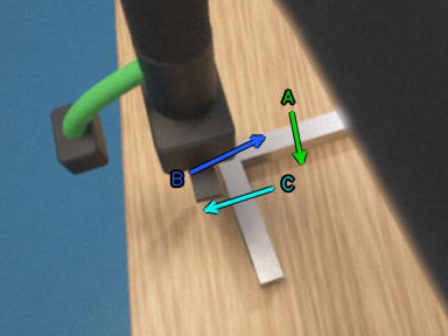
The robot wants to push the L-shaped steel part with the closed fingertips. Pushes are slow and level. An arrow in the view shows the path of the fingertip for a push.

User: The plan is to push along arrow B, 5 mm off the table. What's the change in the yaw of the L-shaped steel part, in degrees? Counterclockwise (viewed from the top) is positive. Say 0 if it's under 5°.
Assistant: -24

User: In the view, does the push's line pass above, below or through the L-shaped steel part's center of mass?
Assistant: Above it

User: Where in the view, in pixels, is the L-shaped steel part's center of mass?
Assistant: (278, 171)

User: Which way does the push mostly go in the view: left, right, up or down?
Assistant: right

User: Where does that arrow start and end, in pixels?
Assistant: From (191, 172) to (262, 137)
